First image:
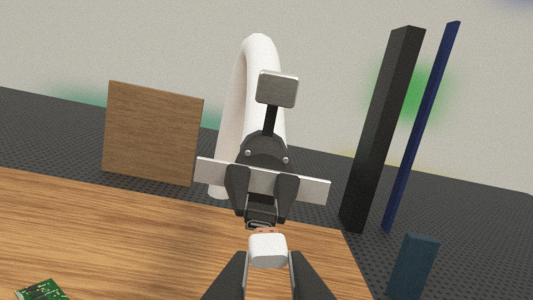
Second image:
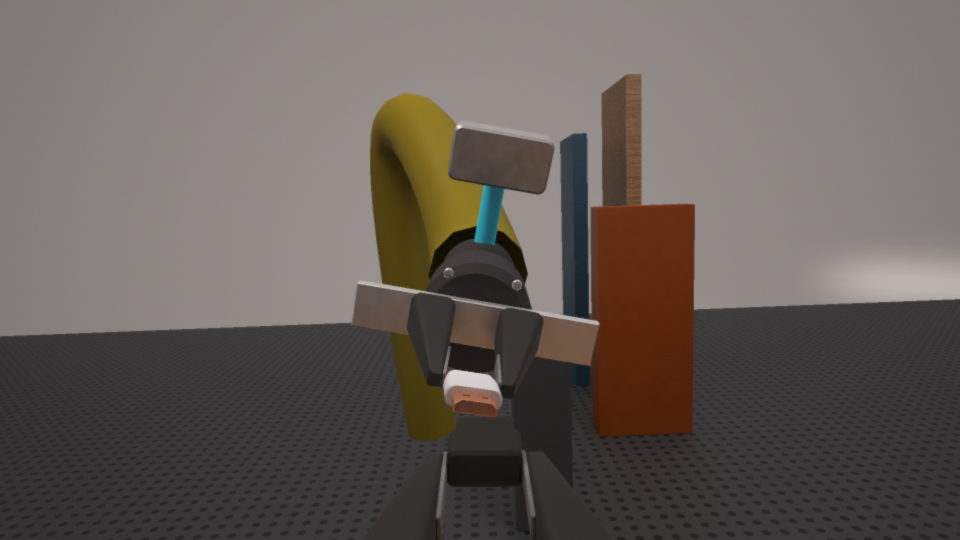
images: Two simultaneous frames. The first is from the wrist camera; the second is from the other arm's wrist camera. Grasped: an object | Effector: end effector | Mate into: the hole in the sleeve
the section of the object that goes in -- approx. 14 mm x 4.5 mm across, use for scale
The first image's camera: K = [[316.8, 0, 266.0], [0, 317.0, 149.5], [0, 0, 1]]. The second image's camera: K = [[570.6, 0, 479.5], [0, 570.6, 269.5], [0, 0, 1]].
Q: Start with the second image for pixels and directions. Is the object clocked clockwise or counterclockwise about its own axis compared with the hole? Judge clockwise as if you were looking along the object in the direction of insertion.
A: counterclockwise
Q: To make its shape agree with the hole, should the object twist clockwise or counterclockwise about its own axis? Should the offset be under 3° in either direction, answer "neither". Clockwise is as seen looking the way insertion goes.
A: clockwise
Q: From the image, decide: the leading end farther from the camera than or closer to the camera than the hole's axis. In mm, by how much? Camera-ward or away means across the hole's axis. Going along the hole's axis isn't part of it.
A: closer, 2.1 mm
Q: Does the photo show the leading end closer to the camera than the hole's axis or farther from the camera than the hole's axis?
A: closer
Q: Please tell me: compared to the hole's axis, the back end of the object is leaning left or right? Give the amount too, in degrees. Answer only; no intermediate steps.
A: left, 6°
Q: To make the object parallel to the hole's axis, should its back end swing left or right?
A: right
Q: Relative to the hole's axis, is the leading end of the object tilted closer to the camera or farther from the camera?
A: closer
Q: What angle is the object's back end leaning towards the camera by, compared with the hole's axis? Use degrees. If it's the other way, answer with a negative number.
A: -5
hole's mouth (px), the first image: (259, 225)
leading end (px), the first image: (265, 230)
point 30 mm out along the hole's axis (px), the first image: (257, 251)
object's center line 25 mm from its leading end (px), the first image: (269, 257)
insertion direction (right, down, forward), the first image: [0.02, -0.19, 0.98]
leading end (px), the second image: (475, 407)
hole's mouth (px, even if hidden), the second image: (485, 428)
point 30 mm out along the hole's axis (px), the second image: (486, 390)
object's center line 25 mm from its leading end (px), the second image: (470, 384)
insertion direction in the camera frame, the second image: [-0.02, 0.18, -0.98]
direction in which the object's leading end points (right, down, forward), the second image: [0.09, 0.10, -0.99]
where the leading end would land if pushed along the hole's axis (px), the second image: (474, 421)
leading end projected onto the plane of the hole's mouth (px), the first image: (265, 223)
